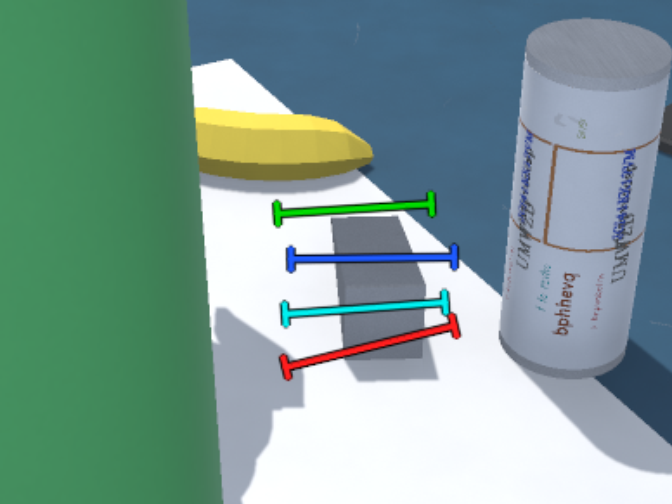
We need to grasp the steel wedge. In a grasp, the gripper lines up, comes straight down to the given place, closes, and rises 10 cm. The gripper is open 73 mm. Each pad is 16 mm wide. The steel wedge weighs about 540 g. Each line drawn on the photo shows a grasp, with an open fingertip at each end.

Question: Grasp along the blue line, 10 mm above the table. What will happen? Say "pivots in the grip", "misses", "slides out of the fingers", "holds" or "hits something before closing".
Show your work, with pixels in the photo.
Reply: Open fingertips: [290, 259] and [454, 257]
Way in: clear.
The fingers overlap it by 10 mm from their tips.
Width at the pads: 31 mm
Once gripped, the pads press on it head-on.
Weight: about 540 g
Center of mass: [376, 281], 21 mm horizontally from the middle of where it's gripped
The pads can hold that.
Answer: holds
